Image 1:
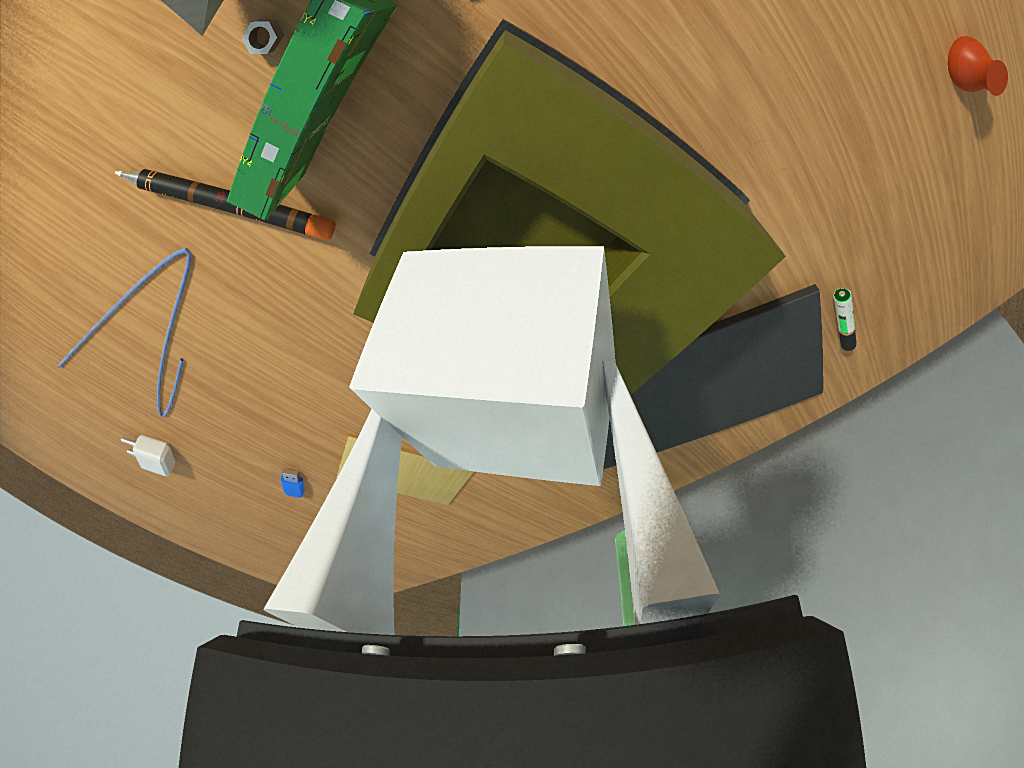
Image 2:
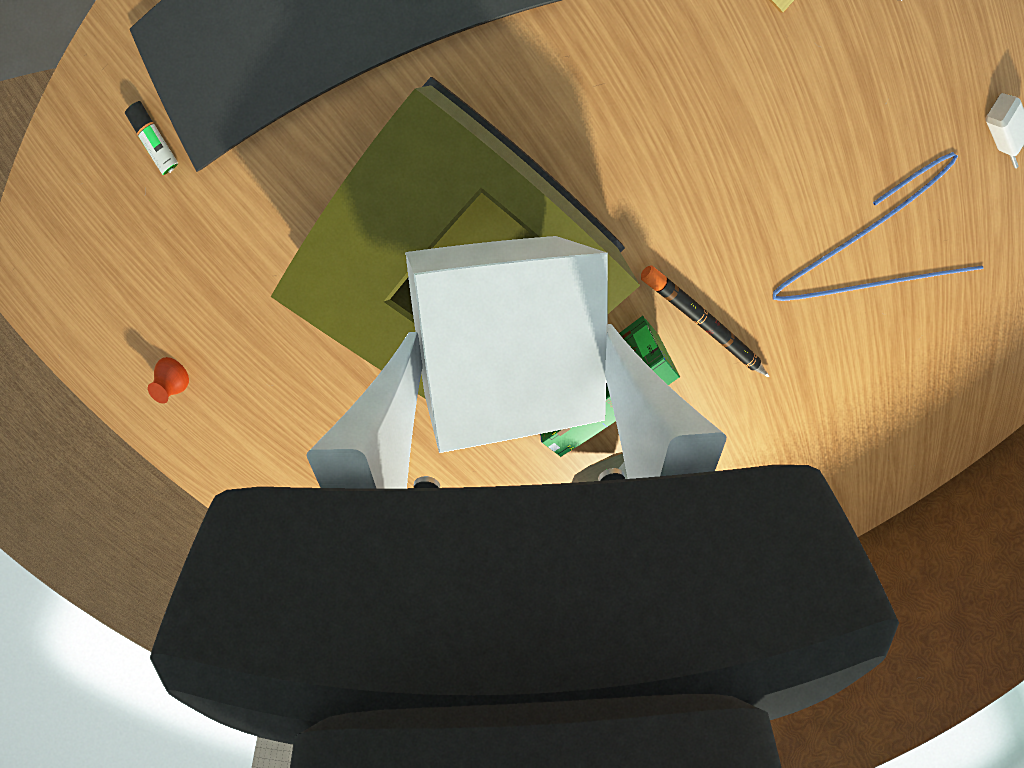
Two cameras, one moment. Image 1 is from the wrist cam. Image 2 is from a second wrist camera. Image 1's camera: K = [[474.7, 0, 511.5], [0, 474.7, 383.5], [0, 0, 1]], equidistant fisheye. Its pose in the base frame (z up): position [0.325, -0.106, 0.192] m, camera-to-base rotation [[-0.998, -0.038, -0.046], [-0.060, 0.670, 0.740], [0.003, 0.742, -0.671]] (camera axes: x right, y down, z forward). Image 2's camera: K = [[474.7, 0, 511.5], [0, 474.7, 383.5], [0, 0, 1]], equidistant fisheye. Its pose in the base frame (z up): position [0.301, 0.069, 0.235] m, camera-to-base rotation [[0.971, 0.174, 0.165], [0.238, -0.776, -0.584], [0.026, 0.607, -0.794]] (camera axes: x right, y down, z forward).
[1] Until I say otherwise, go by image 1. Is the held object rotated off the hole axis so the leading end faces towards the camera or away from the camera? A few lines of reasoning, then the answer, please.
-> If it were straight, the held object would be seen about 39° from end-on
It's seen about 55° from end-on
Its rear end leans 55 - 39 = 16° away from the camera, so its leading end points towards the camera
=> towards
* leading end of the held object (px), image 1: (519, 310)
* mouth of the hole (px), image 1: (518, 276)
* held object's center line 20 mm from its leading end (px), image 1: (506, 367)
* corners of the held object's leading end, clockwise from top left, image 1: (404, 250), (604, 245), (615, 361), (464, 354)
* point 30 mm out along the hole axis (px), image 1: (520, 336)
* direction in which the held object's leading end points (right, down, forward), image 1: [0.19, -0.88, 0.44]
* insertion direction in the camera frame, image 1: [0.00, -0.74, 0.67]
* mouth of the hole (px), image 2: (489, 293)
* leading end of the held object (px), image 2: (488, 315)
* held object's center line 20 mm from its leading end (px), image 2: (501, 331)
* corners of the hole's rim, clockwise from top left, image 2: (481, 193), (591, 288), (496, 376), (389, 301)
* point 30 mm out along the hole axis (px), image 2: (488, 331)
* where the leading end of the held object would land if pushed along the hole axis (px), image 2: (489, 294)
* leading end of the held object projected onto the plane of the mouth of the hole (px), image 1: (519, 275)
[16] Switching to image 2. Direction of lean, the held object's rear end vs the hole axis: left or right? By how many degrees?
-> 13° right
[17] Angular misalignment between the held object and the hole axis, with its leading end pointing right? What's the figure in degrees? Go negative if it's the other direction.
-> -13
